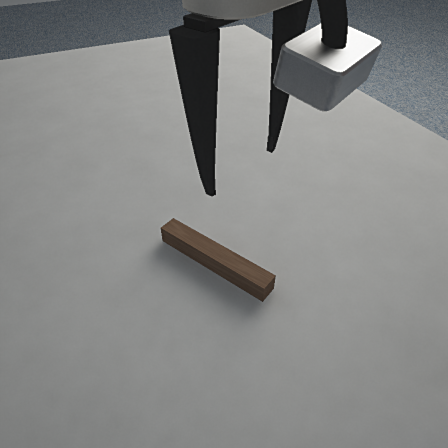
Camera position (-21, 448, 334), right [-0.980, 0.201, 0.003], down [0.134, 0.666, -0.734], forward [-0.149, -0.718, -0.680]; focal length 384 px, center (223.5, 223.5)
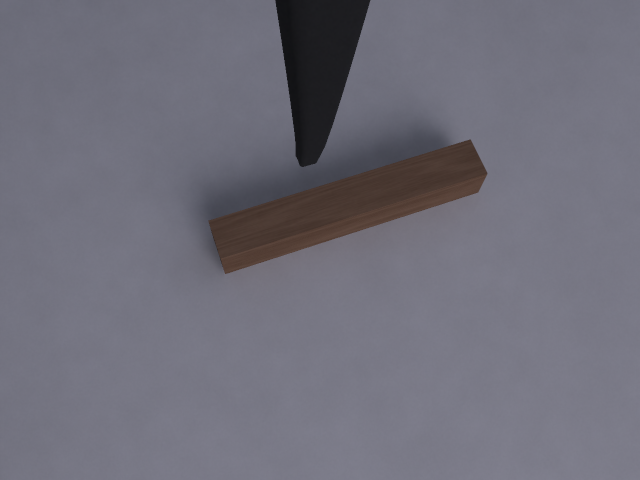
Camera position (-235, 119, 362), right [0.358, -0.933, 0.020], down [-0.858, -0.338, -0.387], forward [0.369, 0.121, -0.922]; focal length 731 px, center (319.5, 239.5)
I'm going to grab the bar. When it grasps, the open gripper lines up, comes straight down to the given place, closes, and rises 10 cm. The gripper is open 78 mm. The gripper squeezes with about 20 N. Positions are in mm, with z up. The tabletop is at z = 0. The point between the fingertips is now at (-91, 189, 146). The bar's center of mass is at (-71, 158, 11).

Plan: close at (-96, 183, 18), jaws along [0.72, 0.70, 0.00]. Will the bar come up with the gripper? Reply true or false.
true
